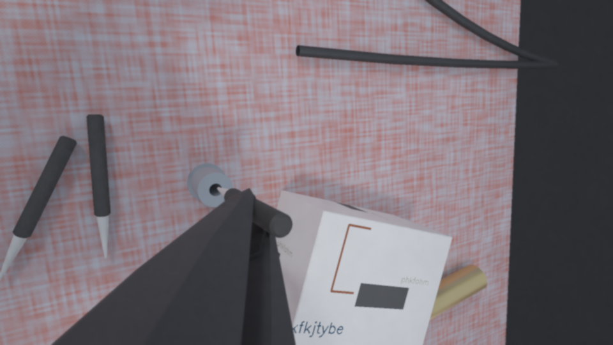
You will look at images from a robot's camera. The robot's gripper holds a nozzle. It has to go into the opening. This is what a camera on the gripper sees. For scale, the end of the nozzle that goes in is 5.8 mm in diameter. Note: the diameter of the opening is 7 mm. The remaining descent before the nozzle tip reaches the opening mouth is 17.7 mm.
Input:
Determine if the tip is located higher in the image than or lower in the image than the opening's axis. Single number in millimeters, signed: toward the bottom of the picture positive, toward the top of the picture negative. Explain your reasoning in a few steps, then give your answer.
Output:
Tip at (218, 188), opening at (215, 189)
Gap along the axis ≈ 17.7 mm
Pushed straight in, it lands at (211, 182)
Its miss has a component of 7.6 px toward the top of the picture
Scale that way ≈ 1.84 px/mm
Offset = 7.6 / 1.84 = 4.1 mm
Final answer: -4.1

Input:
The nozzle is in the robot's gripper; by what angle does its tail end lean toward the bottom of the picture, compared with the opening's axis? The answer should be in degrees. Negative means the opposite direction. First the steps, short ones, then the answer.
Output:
Tip at (218, 188)
50 mm back along its center line: (253, 209)
If it were straight, that would be at (247, 212)
The difference has a component of 2.9 px toward the top of the picture
At about 2.66 px/mm, that's 2.9 / 2.66 = 1.1 mm
Its tail end leans asin(1.1 / 50) = 1° that way, so its tip points toward the bottom of the picture
Final answer: -1

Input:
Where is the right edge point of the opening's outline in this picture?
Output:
(222, 189)

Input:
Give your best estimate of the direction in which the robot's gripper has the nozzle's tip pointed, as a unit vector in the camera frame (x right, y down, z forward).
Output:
[-0.47, -0.11, 0.88]

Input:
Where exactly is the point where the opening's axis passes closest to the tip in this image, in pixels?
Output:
(223, 196)
